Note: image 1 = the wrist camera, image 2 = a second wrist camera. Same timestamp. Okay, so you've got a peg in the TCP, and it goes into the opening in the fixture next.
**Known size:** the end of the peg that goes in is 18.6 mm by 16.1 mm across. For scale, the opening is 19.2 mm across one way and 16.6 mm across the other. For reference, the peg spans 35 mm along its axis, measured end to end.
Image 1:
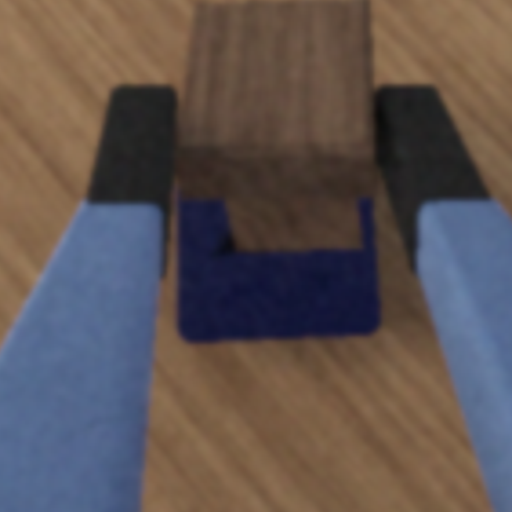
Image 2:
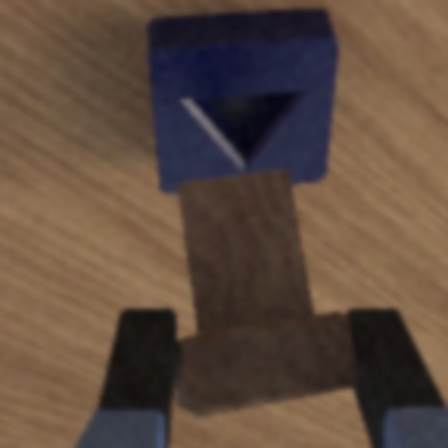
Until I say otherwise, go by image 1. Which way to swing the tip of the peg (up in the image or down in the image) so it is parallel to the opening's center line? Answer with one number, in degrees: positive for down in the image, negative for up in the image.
-32
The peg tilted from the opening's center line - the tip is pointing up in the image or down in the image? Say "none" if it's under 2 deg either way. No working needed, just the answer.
down
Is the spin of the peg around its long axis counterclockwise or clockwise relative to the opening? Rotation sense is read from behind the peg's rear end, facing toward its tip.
clockwise
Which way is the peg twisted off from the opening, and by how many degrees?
Clockwise, 3°
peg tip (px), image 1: (300,215)
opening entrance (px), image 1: (274,216)
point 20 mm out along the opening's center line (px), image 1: (271,217)
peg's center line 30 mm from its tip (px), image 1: (279,89)
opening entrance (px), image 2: (244,122)
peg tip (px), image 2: (229,182)
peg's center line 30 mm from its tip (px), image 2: (258,369)
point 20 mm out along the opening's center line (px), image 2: (258,205)
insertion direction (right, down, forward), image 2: [-0.13, -0.64, 0.76]
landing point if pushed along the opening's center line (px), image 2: (221,124)
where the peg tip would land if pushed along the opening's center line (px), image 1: (301,214)
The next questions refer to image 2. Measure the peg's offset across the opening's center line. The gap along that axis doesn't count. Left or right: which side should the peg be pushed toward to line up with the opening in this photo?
right
